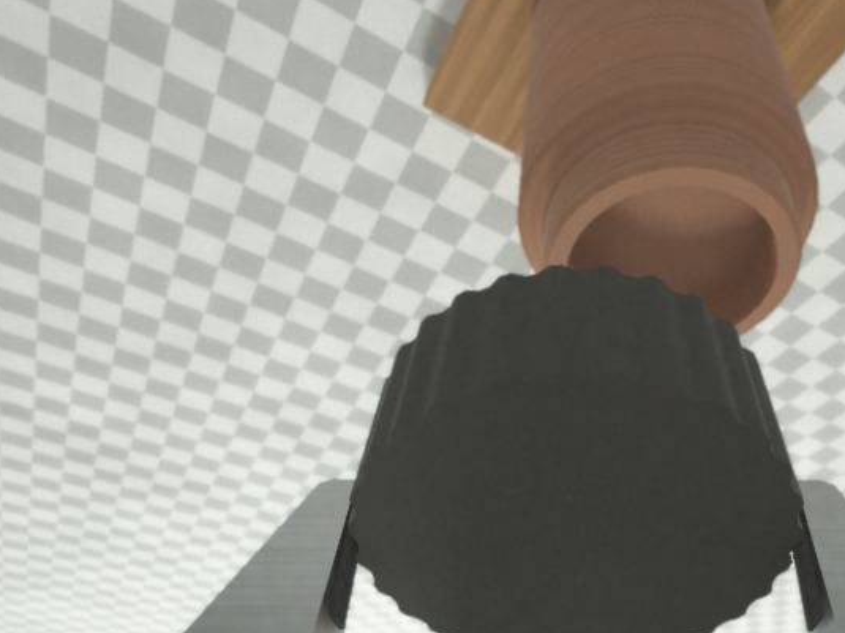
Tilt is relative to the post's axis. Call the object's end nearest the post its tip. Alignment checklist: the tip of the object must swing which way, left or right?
right
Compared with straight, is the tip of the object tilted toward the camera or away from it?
The tip is tilted 11.8° away from the camera.
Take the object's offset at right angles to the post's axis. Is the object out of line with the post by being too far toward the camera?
Yes
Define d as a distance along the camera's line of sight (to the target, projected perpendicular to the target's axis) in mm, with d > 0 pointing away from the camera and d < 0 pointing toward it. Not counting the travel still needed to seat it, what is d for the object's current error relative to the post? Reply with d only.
-10.3
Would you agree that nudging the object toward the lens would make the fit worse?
Yes
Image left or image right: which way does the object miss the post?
Image left
